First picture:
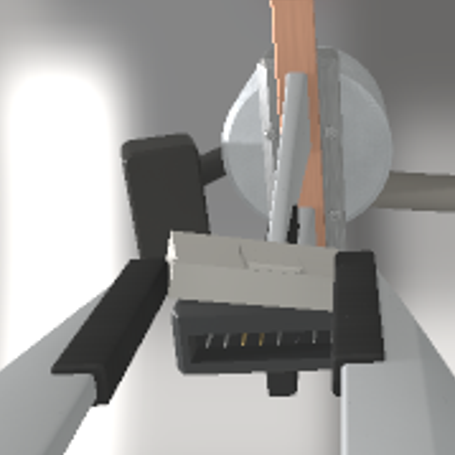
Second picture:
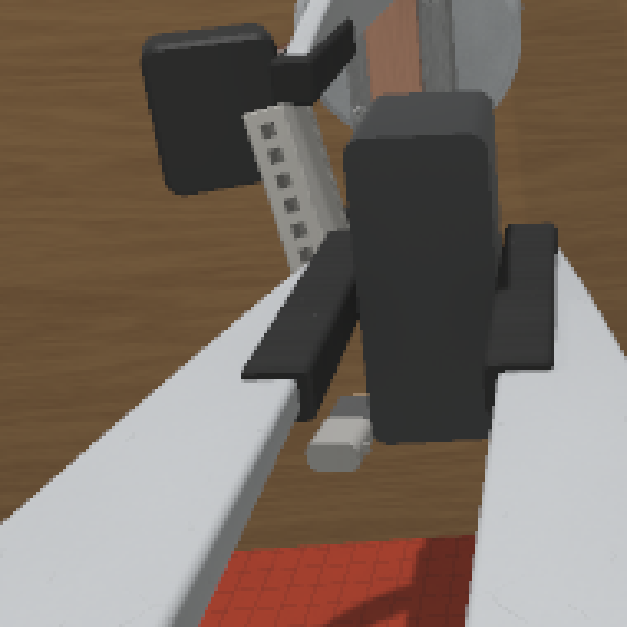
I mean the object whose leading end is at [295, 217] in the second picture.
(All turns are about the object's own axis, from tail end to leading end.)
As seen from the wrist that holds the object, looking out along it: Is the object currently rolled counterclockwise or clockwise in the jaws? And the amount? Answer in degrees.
clockwise, 15 degrees

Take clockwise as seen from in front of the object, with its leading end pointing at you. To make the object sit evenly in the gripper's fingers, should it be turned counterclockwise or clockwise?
clockwise
